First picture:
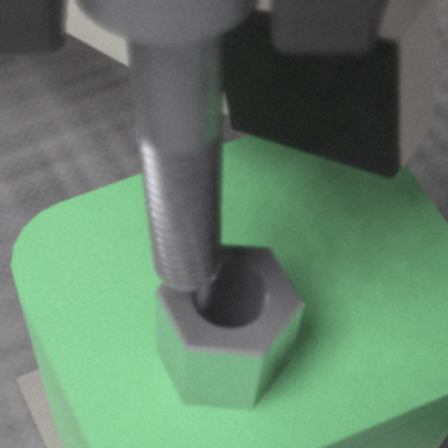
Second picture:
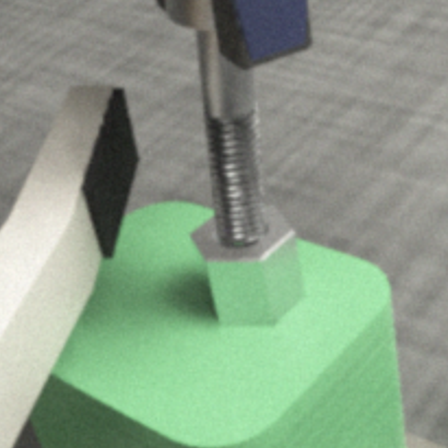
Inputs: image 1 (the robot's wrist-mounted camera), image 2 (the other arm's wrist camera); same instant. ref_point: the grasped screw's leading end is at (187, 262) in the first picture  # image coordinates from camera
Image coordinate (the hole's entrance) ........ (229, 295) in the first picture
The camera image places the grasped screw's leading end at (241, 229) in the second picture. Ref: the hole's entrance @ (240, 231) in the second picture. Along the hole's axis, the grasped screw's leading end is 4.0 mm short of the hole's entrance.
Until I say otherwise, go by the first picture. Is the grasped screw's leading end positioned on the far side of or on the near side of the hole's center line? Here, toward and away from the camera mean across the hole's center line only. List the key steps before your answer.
The first picture: tip at (187, 262), hole at (229, 295)
The second picture: tip at (241, 229), hole at (240, 231)
Let g be the gap along the axis, d the offset away from the first picture's camera, and s the offset to the right in the first picture
s ≈ -5.2 mm
In the first picture it looks 3.2 mm out along the axis: 0.58 g + 0.82 d + 0.04 s = 3.2
In the second picture it looks 0.3 mm out along the axis: 0.83 g - 0.15 d + 0.54 s = 0.3
Solving: g = 4.0 mm, d = 1.3 mm
Answer: Far side
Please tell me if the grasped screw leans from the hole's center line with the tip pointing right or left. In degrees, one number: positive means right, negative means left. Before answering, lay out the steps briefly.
Tip at (187, 262)
30 mm back along its center line: (175, 45)
If it were straight, that would be at (194, 30)
The difference has a component of 17.9 px left
At about 12.38 px/mm, that's 17.9 / 12.38 = 1.4 mm
Its tail end leans asin(1.4 / 30) = 3° that way, so its tip points right
Answer: 3
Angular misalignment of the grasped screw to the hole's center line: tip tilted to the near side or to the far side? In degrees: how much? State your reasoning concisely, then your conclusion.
If it were straight, the grasped screw would be seen about 37° from end-on
It's seen about 34° from end-on
Its tail end leans 37 - 34 = 3° to the near side, so its tip points to the far side
Answer: 3° to the far side
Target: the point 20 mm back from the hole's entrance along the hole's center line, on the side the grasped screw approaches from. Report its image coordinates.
(243, 172)
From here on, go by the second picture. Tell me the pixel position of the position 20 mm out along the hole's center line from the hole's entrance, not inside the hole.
(221, 124)
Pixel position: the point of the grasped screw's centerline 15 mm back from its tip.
(233, 147)
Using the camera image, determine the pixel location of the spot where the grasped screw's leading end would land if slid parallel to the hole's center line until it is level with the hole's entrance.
(245, 250)
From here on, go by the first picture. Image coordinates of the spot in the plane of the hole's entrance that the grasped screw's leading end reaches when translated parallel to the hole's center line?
(186, 282)
